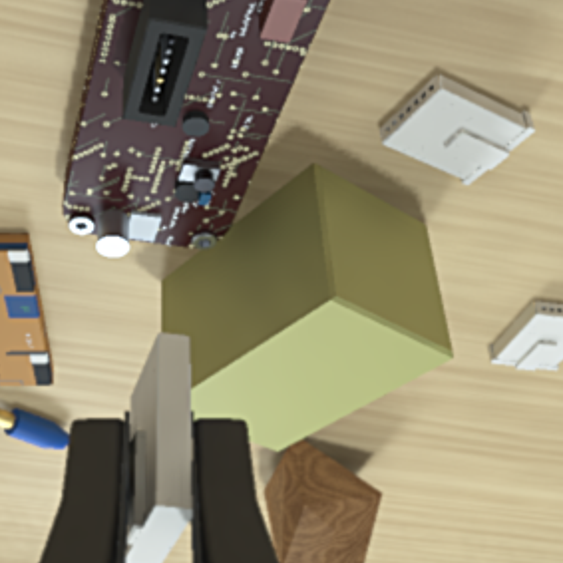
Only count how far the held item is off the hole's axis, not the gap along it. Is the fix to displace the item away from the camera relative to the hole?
No
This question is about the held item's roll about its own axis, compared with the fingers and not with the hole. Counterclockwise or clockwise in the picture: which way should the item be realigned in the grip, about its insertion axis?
counterclockwise
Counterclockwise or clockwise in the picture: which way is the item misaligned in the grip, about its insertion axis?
clockwise
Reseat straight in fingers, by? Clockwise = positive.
-13°
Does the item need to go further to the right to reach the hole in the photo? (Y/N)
Y
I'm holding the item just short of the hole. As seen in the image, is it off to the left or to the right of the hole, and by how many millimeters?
To the left, 1 mm
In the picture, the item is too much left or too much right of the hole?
Too much left
